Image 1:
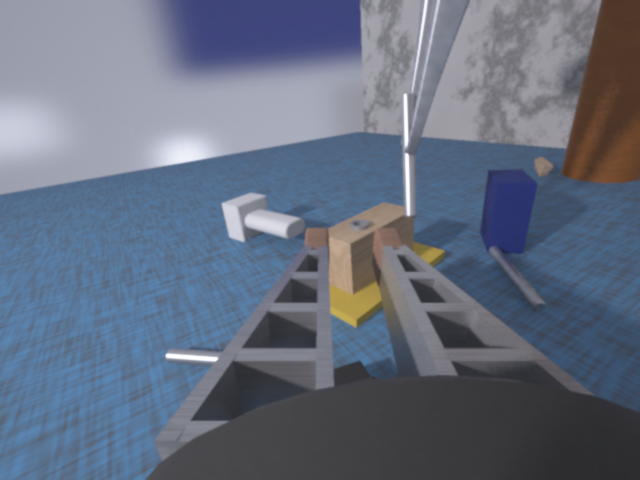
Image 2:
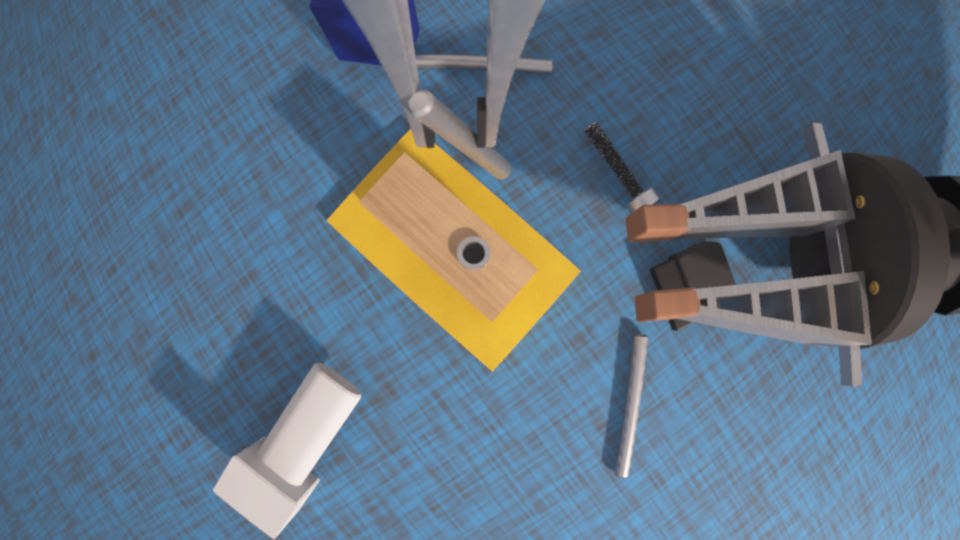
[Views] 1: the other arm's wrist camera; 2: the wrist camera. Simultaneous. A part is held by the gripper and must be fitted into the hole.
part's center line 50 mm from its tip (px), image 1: (408, 124)
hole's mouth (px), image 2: (473, 252)
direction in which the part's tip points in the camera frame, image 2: [0.34, 0.06, 0.94]
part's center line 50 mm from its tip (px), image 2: (445, 123)
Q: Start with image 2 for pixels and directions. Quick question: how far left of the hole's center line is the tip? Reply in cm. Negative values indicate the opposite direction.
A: -1.00
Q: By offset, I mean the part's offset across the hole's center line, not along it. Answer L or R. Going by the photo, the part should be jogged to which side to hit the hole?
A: L
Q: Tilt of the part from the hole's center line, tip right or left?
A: right
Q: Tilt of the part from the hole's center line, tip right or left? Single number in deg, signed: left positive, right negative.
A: -20
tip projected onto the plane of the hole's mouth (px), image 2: (501, 174)
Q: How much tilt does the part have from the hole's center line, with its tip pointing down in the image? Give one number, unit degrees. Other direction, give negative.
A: 0
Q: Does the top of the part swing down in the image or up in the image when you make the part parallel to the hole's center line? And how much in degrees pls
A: 0 deg
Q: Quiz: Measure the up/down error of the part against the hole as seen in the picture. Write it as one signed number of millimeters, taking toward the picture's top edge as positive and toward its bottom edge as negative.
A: +28.2 mm
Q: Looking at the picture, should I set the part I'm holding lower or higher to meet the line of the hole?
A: lower
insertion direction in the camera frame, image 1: [0.09, 0.90, 0.43]
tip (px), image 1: (410, 217)
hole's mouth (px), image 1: (359, 223)
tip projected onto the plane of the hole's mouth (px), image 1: (410, 227)
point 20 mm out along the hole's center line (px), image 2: (473, 246)
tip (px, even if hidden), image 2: (502, 170)
